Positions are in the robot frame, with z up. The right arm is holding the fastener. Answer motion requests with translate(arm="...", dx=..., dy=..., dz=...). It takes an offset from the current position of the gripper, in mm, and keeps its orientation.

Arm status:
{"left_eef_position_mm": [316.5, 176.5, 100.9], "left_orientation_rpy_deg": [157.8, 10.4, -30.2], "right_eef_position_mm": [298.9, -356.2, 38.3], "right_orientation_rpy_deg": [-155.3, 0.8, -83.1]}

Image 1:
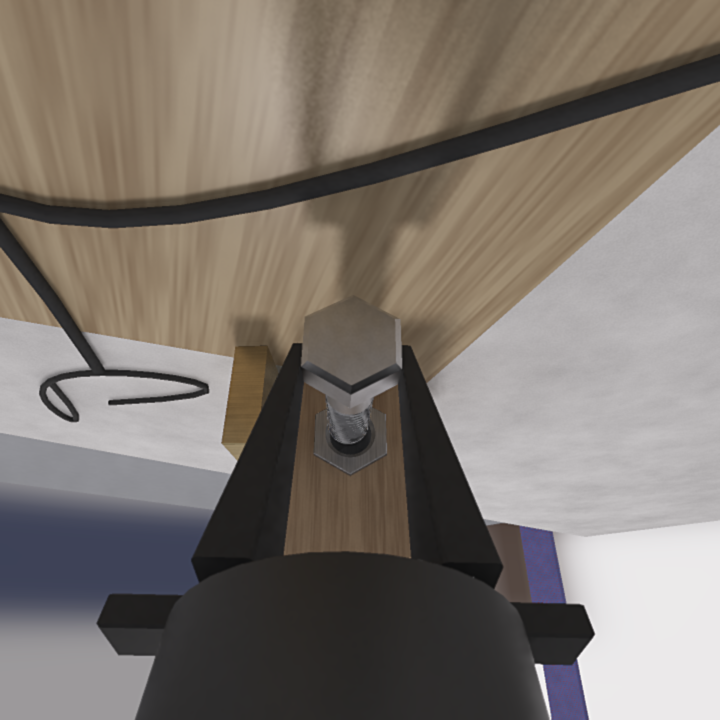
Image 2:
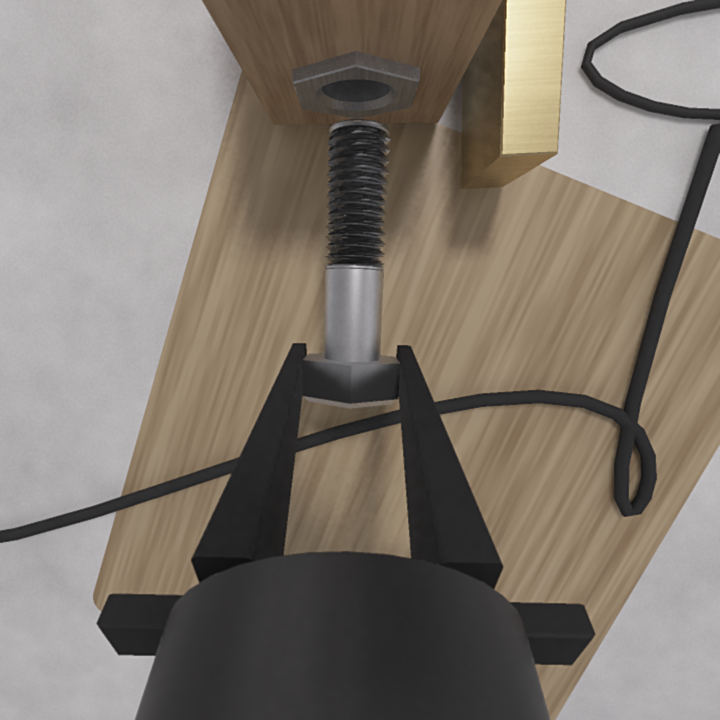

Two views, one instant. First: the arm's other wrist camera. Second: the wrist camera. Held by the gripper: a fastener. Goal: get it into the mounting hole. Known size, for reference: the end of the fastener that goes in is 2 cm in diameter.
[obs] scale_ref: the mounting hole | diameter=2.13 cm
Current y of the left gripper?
176.5
